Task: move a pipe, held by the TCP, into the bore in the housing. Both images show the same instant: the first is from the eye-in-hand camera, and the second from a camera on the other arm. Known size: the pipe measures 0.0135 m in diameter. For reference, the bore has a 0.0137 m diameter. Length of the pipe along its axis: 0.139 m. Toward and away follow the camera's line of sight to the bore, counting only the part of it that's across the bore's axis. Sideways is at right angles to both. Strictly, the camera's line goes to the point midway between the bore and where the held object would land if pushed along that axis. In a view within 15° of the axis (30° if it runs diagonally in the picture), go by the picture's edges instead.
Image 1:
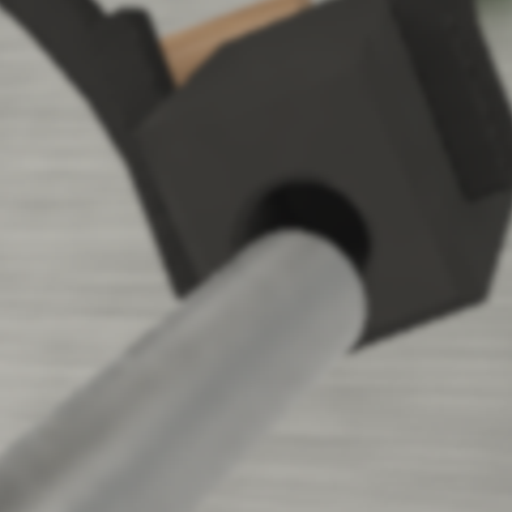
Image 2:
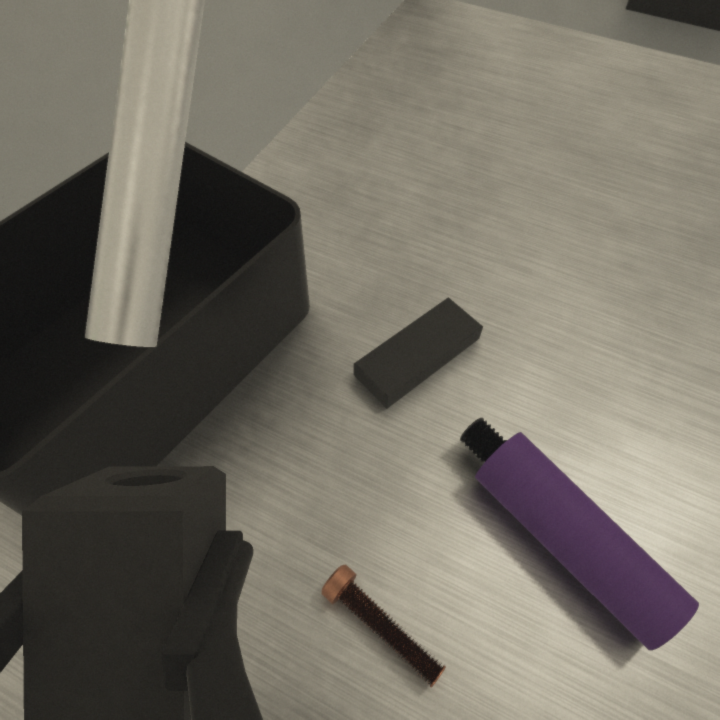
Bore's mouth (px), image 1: (305, 246)
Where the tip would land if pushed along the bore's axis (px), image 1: (340, 221)
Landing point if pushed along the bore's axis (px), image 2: (122, 478)
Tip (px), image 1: (296, 301)
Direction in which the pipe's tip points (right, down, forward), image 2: [-0.16, 0.99, 0.06]
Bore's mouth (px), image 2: (147, 476)
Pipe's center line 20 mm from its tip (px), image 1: (219, 372)
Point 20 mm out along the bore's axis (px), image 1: (271, 303)
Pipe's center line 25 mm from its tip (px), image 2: (138, 218)
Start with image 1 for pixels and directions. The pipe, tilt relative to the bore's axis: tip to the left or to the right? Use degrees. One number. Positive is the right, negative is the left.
8
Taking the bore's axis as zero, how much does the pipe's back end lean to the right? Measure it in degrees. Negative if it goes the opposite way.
-8
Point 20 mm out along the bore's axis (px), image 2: (146, 379)
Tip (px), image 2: (121, 341)
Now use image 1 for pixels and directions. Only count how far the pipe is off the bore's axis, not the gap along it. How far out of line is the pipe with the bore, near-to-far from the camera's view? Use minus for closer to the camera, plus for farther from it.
-4.3 mm
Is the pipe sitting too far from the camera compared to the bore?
No
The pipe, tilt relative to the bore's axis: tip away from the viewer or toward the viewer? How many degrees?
6° toward
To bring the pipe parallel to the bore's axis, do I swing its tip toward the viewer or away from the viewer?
Away
